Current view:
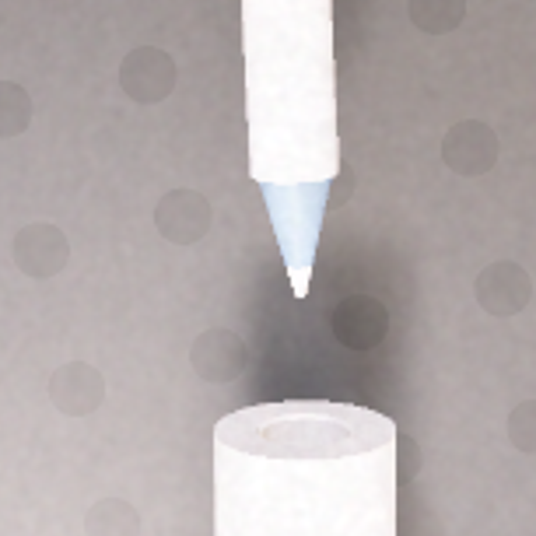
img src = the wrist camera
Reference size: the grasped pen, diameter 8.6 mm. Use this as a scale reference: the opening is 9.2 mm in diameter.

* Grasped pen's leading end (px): (300, 296)
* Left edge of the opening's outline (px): (260, 429)
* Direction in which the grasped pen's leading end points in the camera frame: [0.05, 0.99, 0.13]
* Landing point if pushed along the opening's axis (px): (301, 451)
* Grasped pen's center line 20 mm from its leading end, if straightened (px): (299, 94)
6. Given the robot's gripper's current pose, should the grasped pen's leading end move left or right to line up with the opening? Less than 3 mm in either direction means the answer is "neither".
neither
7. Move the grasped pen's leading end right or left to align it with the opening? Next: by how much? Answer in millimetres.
Right, 0.3 mm
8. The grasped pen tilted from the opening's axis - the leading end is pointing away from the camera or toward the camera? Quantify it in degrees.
Away, 0.8 deg
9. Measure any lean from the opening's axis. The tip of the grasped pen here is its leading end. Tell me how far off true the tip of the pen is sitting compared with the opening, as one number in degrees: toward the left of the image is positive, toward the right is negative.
-2.3°
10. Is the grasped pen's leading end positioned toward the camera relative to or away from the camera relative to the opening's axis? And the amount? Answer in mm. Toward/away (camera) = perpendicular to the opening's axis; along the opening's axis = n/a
Toward, 6.5 mm
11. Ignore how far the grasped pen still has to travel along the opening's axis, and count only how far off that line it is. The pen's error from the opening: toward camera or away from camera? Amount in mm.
Toward camera, 6.5 mm.
